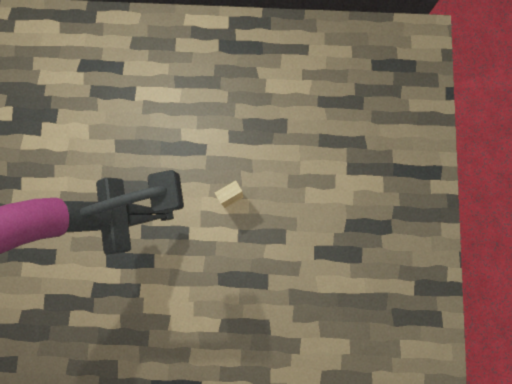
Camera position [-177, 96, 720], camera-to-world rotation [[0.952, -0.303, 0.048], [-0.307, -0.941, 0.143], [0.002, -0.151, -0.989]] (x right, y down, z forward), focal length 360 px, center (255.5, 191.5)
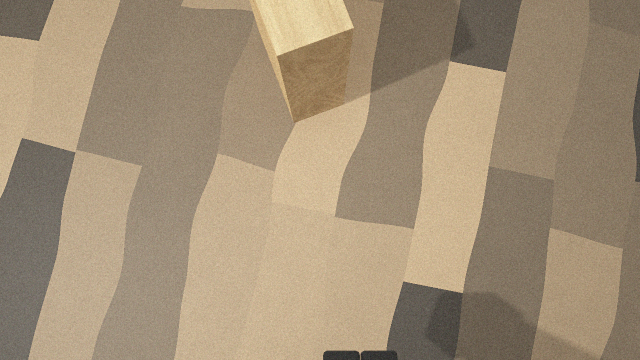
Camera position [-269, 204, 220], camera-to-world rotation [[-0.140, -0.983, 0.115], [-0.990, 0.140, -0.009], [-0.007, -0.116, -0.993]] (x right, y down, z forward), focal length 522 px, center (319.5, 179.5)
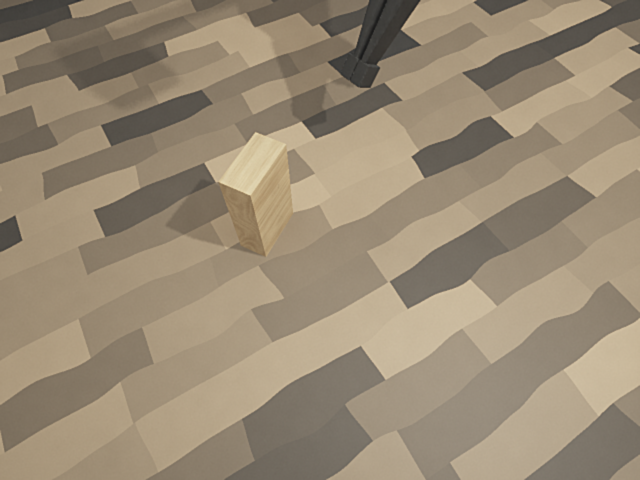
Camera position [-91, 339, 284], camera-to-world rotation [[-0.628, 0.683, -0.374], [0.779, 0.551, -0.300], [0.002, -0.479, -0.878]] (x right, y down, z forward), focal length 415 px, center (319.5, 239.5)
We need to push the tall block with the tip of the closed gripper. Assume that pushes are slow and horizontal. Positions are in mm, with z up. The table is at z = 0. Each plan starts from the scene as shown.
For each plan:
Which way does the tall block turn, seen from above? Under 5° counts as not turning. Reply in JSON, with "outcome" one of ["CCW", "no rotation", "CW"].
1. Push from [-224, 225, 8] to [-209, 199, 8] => {"outcome": "CCW"}
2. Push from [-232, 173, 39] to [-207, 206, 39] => {"outcome": "CW"}
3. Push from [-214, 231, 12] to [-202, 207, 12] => {"outcome": "CCW"}
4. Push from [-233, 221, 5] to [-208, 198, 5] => {"outcome": "CCW"}
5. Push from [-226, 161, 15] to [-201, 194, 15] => {"outcome": "CW"}
